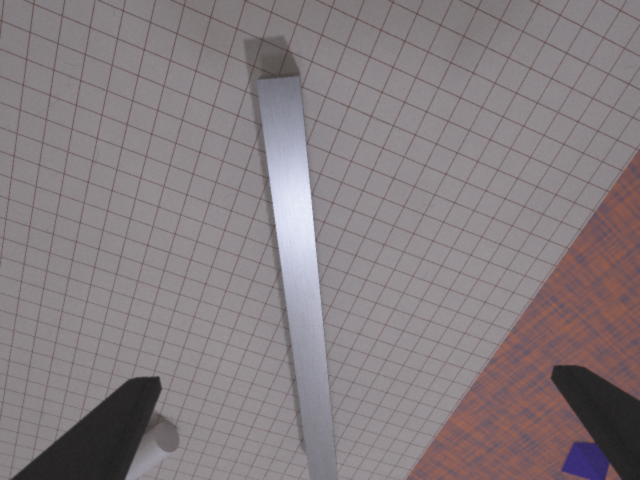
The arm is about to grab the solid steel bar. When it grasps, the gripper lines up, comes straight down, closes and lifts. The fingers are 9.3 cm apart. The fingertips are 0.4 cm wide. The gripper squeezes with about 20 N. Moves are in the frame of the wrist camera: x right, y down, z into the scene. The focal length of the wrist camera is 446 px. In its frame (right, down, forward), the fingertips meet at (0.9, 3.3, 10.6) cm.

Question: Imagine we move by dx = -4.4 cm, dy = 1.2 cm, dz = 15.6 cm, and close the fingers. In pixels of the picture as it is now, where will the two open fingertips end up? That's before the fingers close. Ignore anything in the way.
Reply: (180, 317) and (339, 313)

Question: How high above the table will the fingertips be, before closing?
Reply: 0.9 cm

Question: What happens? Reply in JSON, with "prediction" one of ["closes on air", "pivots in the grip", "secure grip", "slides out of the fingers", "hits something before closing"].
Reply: {"prediction": "secure grip"}

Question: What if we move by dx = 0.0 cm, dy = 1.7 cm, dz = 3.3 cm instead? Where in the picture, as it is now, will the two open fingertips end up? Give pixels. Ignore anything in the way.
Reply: (200, 402) and (497, 393)

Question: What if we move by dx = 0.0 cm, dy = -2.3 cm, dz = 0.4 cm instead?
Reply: (167, 283) and (542, 274)

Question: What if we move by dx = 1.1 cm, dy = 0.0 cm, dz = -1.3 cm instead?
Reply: (191, 402) and (634, 389)

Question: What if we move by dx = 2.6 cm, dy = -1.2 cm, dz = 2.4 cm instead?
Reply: (279, 314) and (595, 306)

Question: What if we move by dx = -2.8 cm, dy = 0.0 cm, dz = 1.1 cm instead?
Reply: (68, 368) and (422, 358)

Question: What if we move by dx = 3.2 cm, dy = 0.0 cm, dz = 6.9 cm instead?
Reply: (305, 325) and (541, 319)

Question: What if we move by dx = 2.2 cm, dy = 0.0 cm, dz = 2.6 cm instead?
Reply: (266, 354) and (579, 345)
